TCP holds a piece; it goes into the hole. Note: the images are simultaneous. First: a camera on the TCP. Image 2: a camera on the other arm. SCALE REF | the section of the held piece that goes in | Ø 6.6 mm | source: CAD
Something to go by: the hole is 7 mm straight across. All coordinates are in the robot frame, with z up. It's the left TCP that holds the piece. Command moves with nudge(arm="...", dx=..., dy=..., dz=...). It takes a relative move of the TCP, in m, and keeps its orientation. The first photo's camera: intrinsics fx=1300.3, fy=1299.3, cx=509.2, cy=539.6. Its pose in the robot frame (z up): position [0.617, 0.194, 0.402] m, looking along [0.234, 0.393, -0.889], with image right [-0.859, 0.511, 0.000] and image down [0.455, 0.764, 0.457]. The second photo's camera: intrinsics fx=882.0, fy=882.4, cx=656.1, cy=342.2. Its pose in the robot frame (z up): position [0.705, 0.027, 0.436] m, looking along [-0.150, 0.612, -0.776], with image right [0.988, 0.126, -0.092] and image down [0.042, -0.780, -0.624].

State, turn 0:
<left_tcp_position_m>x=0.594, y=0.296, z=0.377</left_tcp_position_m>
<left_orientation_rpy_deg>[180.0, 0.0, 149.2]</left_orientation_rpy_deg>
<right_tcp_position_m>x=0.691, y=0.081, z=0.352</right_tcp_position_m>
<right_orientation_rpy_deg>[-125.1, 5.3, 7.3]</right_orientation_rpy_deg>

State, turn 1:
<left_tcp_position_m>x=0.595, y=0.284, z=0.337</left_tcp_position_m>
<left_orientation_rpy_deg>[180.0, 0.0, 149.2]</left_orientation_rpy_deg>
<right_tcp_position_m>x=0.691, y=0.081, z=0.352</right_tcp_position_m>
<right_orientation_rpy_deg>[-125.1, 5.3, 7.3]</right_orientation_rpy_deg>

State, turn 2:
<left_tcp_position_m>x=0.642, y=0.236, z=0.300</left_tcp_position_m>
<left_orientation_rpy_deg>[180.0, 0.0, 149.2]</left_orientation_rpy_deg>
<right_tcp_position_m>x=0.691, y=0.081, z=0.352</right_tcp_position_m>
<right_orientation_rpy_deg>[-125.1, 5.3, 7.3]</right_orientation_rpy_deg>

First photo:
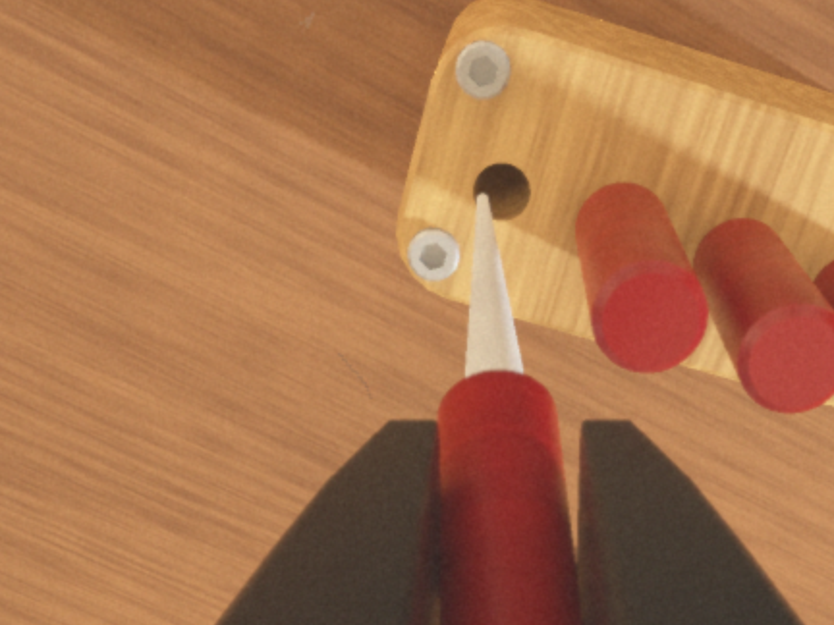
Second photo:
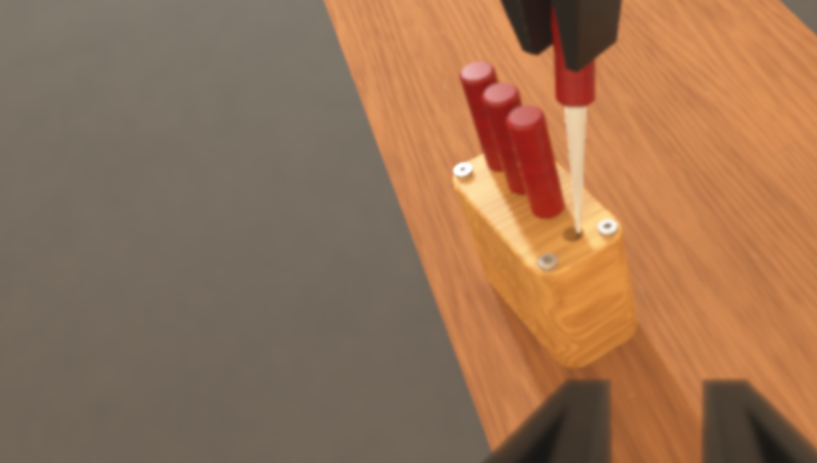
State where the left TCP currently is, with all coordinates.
x=0.642, y=0.236, z=0.300
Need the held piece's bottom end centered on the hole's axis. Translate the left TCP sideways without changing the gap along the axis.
nudge(arm="left", dx=-0.002, dy=0.001, dz=0.000)
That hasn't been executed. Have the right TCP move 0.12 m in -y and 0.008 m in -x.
nudge(arm="right", dx=-0.008, dy=-0.120, dz=0.000)
